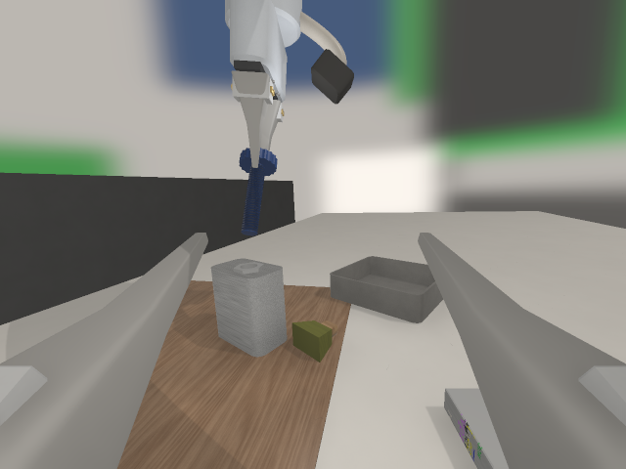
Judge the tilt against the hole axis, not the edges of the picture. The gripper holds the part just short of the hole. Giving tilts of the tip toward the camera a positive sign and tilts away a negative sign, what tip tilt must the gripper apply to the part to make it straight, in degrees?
-26°
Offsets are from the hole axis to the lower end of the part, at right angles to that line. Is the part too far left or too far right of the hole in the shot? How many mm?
Right, 3.0 mm
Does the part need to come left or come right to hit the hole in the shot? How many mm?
Left, 3.0 mm
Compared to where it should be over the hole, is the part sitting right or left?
right
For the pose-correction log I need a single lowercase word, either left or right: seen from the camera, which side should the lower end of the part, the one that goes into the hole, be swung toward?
right
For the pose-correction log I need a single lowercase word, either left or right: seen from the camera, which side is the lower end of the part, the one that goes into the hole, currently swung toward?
left
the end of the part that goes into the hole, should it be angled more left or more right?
right
